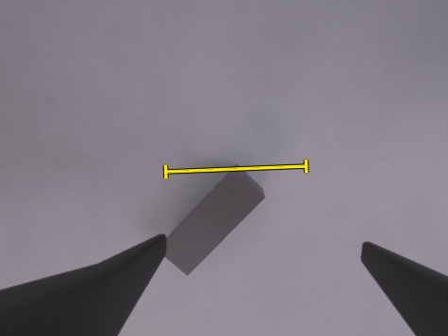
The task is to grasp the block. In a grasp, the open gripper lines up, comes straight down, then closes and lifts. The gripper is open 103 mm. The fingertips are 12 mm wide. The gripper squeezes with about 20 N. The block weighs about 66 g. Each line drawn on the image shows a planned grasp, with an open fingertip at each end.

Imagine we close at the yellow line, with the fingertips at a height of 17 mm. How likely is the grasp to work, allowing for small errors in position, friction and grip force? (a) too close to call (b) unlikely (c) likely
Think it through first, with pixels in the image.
Open fingertips: (165, 171) and (306, 166)
Way in: clear.
The fingers overlap it by 14 mm from their tips.
They meet a corner or a slope.
That's too steep for friction to hold.
Answer: b
